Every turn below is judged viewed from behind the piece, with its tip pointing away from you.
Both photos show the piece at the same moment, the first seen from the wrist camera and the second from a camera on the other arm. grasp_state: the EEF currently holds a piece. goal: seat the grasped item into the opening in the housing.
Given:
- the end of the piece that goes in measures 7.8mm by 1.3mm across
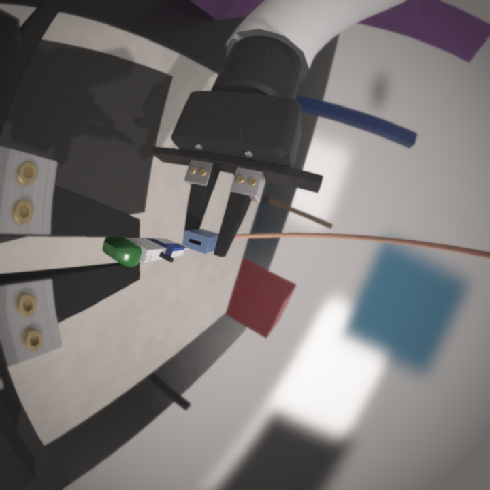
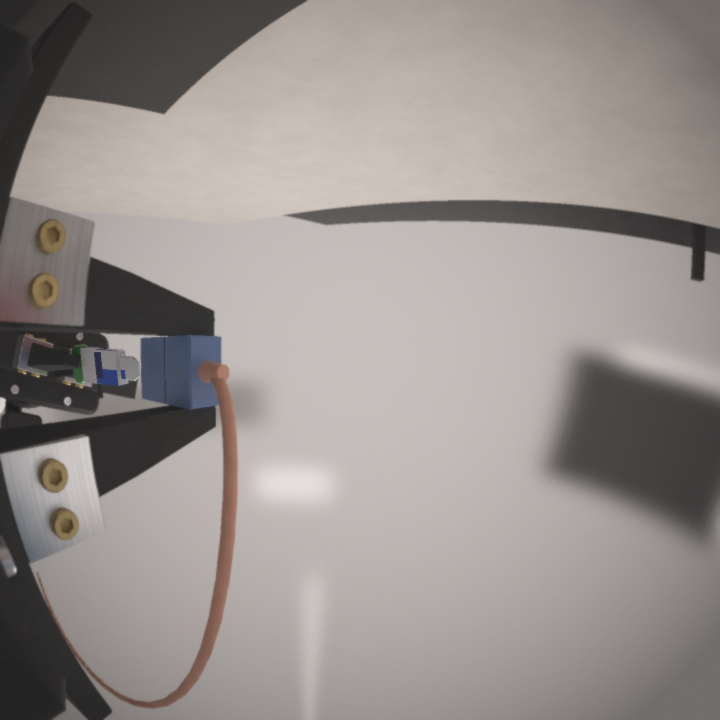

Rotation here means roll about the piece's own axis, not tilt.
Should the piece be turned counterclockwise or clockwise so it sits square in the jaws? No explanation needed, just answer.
Counterclockwise
